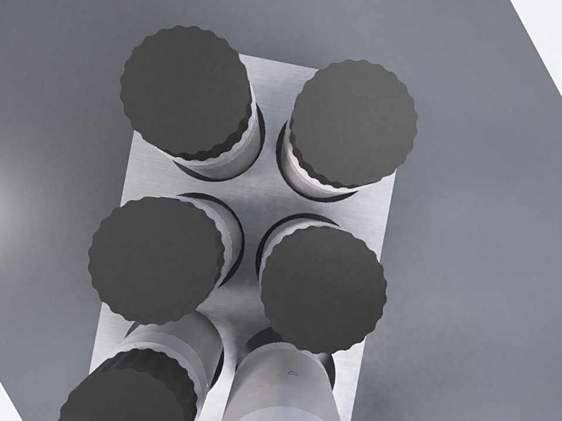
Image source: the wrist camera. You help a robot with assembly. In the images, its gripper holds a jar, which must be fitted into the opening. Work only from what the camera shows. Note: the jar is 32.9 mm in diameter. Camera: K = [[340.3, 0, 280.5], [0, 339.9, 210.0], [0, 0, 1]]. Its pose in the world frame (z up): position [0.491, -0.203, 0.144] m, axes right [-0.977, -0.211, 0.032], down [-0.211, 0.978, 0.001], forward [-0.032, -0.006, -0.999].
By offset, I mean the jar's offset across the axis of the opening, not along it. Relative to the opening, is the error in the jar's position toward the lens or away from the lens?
Toward the lens

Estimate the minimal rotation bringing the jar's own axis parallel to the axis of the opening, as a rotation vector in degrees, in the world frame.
[0, -2, 0]

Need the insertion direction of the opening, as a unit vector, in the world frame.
[0.00, 0.00, -1.00]
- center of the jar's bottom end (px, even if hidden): (281, 388)
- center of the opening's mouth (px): (285, 374)
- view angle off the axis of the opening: 26°
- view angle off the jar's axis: 28°
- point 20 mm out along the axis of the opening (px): (288, 405)
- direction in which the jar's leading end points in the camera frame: [0.00, 0.00, 1.00]
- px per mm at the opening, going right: 2.7
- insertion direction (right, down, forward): [-0.03, 0.00, 1.00]
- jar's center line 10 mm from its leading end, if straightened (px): (282, 405)
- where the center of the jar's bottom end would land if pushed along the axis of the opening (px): (280, 372)
